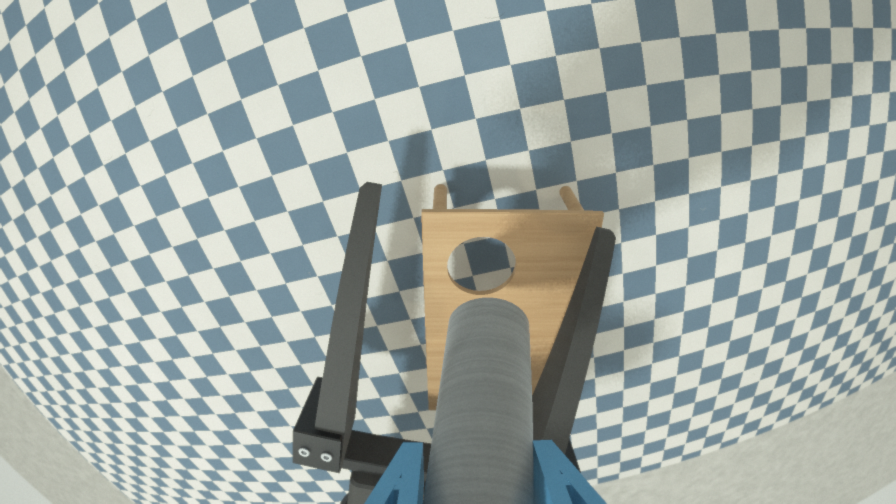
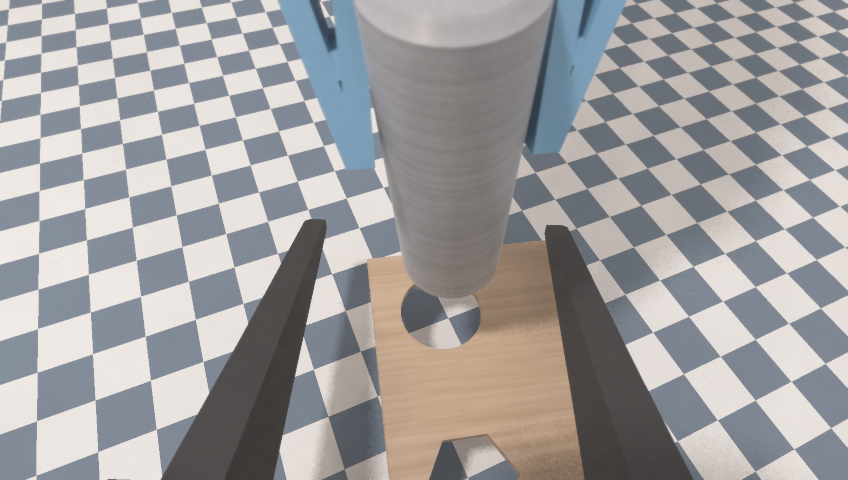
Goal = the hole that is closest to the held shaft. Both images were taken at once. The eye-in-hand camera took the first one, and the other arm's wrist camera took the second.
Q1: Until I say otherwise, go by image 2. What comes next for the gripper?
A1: Swing the held shaft's rear end 4 degrees right and 7 degrees farther from the camera, pivoting on its tip. Then guide it straight in.
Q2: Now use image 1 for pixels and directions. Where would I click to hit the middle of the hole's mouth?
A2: (481, 267)
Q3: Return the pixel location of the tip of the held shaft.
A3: (488, 322)
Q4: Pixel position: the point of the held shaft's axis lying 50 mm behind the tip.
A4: (479, 487)
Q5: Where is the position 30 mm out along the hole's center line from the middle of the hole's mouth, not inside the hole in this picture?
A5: (488, 325)
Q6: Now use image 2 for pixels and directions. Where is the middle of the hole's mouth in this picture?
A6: (441, 310)
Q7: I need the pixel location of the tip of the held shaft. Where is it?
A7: (450, 256)
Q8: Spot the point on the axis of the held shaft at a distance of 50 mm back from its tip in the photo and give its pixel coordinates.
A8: (451, 105)
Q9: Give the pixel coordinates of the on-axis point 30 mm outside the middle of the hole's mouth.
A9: (450, 253)
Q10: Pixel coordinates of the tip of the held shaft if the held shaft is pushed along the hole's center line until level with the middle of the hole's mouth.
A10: (442, 310)
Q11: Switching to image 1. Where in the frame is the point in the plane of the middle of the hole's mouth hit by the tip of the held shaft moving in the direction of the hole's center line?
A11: (482, 267)
